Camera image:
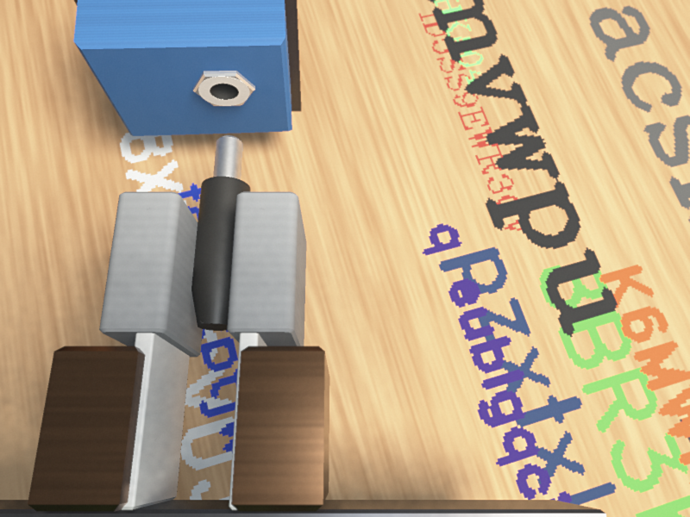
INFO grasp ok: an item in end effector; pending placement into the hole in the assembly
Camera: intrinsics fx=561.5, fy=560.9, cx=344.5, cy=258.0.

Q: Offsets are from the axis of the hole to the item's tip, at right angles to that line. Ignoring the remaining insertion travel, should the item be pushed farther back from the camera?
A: No.

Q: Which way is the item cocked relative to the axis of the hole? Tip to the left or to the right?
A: Right

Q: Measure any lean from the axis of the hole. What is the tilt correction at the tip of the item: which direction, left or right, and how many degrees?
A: Left, 4°

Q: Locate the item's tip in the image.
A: (229, 140)

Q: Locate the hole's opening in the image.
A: (224, 91)

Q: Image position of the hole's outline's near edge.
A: (224, 83)

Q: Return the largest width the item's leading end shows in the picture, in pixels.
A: 19

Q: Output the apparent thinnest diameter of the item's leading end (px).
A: 9

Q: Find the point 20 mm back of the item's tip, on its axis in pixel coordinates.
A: (222, 228)

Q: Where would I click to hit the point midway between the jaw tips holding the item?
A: (222, 219)

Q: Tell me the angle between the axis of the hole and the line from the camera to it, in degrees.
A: 56

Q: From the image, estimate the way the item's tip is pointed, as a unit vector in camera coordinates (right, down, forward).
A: [0.00, -0.94, 0.33]

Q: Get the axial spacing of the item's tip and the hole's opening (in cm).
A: 1.05

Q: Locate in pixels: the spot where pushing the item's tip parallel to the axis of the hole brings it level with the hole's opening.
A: (229, 97)

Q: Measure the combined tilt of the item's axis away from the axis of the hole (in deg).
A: 4
